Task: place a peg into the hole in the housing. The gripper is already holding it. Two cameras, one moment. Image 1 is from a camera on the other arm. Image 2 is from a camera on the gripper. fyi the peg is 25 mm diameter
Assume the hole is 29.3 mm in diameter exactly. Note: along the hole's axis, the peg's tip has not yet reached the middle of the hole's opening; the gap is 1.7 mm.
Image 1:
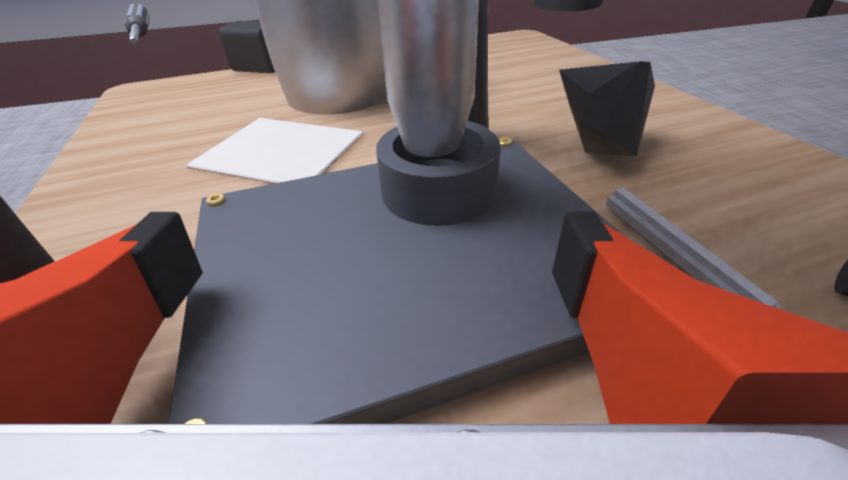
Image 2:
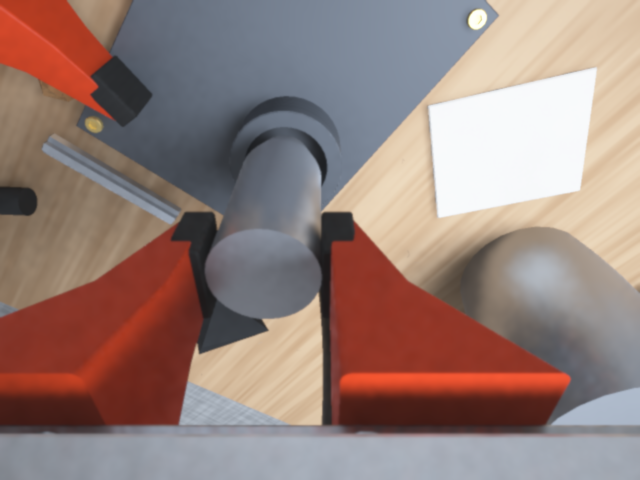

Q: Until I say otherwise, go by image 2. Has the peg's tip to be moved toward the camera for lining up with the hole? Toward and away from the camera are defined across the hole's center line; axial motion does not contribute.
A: no
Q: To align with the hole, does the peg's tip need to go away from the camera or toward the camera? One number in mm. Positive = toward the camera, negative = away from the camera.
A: -3.6
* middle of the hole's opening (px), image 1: (437, 143)
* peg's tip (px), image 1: (432, 143)
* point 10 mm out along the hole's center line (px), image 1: (437, 112)
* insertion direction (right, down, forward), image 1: [0.04, 0.76, 0.64]
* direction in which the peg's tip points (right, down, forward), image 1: [0.04, 0.76, 0.64]
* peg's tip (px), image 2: (284, 159)
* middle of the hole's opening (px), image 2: (286, 167)
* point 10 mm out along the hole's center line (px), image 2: (284, 180)
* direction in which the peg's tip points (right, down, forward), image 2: [0.00, -0.56, 0.83]
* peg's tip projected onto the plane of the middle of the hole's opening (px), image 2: (284, 157)
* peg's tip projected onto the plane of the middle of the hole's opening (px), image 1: (432, 148)
